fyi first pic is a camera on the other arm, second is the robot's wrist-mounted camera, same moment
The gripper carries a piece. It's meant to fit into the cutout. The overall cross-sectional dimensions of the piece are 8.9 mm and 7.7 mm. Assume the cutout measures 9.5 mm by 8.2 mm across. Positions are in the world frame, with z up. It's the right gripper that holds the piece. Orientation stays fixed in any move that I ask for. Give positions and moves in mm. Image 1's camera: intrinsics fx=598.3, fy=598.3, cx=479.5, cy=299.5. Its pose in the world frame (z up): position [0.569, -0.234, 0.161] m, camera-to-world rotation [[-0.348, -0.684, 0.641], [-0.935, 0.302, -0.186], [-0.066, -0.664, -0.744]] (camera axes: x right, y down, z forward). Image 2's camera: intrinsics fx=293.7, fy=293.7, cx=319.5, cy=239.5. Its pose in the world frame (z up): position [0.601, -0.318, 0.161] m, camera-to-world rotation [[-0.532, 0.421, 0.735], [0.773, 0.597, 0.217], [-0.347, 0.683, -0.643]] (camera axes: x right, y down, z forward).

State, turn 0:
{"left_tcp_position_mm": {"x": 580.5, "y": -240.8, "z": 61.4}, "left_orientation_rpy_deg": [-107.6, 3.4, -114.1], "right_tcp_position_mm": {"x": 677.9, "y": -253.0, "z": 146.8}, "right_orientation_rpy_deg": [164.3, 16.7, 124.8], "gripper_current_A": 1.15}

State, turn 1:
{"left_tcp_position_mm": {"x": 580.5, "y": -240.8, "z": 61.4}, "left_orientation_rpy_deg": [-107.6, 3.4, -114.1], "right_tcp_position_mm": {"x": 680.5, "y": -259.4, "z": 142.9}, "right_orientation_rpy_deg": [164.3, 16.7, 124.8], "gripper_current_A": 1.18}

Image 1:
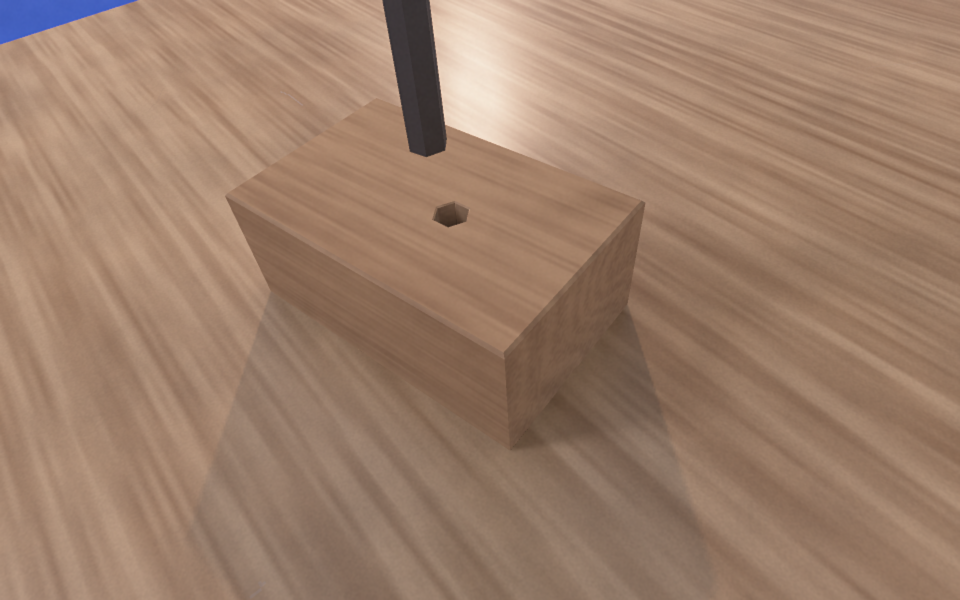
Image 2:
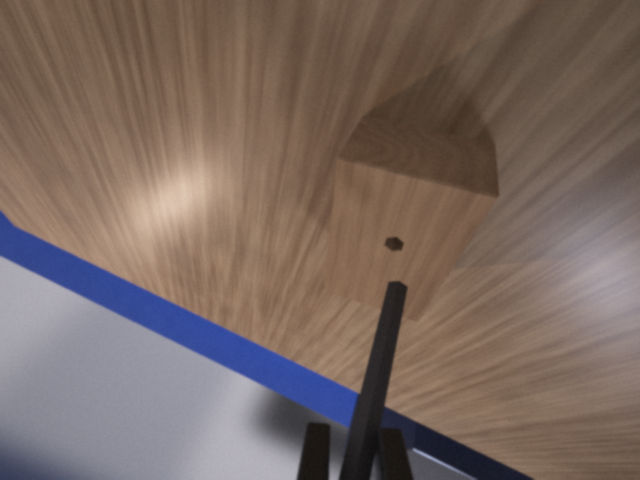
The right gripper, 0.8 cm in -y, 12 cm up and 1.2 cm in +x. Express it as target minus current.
{"x": 12.0, "y": -8.0, "z": 120.0}
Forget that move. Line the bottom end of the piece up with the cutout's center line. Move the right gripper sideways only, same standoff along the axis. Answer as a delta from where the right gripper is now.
{"x": 3.9, "y": -4.0, "z": 0.0}
